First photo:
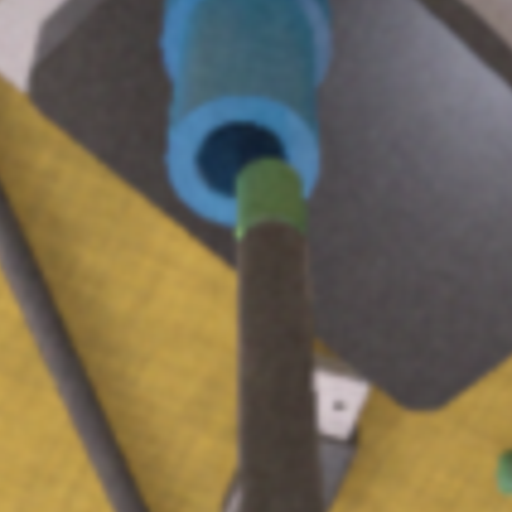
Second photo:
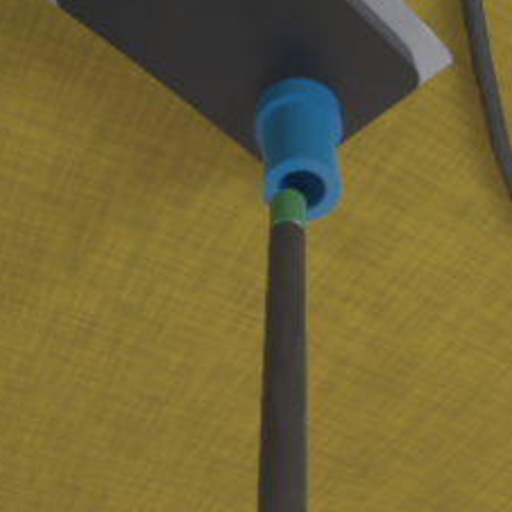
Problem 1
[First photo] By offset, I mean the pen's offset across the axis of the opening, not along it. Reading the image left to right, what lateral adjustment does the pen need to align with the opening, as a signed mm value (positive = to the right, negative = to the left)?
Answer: -3.0 mm
